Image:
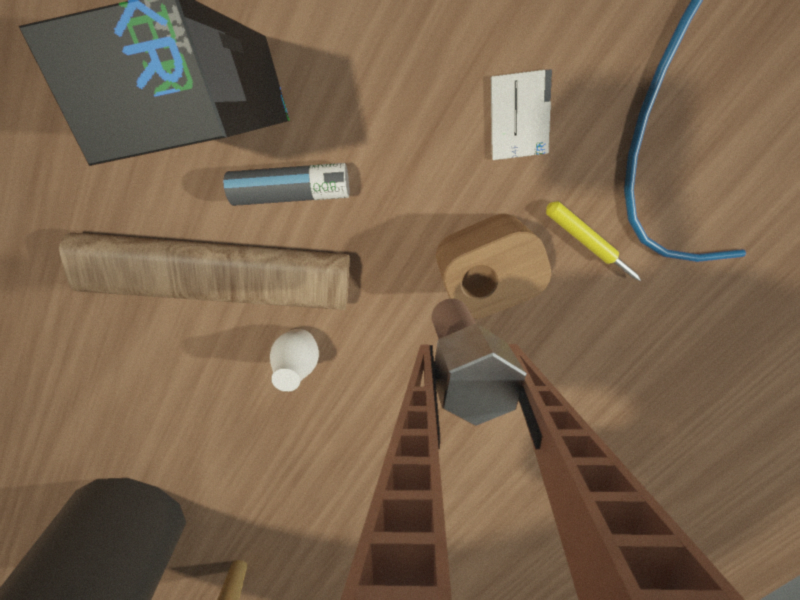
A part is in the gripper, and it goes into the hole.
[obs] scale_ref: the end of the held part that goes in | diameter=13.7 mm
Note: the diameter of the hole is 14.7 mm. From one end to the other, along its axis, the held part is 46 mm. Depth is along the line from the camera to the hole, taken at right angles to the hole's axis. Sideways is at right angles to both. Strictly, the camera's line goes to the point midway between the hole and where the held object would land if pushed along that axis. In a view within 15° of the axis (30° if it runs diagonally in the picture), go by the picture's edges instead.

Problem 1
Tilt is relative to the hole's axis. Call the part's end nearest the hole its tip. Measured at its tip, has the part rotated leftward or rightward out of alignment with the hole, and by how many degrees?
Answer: Leftward, 3.6°
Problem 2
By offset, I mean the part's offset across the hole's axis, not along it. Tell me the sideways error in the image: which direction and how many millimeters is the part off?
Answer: Left, 15.4 mm
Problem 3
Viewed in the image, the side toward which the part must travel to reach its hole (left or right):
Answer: Right
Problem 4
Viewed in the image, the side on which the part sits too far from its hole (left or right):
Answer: Left
